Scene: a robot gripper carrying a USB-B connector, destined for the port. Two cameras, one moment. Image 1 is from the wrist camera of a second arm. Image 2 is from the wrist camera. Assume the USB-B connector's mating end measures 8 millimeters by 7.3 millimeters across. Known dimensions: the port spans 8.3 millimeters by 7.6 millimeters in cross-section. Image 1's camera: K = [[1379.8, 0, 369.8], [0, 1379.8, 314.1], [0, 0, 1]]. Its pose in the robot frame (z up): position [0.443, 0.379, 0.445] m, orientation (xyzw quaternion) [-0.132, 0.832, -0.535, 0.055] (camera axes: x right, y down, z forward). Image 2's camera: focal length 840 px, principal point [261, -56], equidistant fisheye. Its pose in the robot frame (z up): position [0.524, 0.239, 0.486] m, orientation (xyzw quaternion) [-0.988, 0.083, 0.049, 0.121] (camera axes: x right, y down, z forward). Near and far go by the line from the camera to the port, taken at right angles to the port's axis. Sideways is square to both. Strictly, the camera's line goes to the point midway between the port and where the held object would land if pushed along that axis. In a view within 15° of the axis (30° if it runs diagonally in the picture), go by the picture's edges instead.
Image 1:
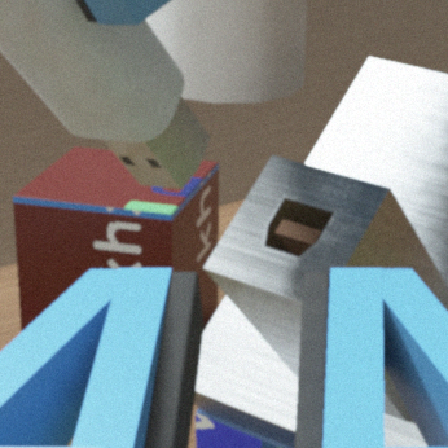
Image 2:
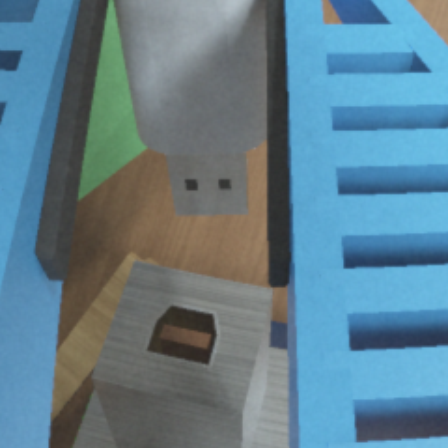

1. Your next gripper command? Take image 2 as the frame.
Tilt the USB-B connector's rear end 3° right and 2° closer to the camera, pivoting on its tip. Turn it 12° clockwise, as seen from its rear end. Shift the USB-B connector 5 mm left and 6 mm closer to the camera. Then guide it straight in.
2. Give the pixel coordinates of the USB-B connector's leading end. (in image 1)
[172, 161]
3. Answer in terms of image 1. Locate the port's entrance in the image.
[295, 228]
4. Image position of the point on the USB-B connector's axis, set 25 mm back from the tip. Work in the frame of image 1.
[70, 30]
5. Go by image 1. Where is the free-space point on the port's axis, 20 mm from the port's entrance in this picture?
[233, 140]
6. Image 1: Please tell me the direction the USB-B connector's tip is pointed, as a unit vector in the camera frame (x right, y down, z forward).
[0.29, 0.44, 0.85]
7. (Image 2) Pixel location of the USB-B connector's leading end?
[213, 191]
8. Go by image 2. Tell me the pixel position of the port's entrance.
[184, 333]
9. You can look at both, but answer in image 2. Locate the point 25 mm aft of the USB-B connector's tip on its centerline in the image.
[194, 23]
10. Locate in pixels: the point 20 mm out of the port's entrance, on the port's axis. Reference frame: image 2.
[176, 255]
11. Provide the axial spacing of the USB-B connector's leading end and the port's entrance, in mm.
24 mm
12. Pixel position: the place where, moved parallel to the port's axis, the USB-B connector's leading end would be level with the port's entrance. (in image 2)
[216, 294]
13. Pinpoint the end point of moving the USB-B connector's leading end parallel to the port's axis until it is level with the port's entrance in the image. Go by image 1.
[254, 266]
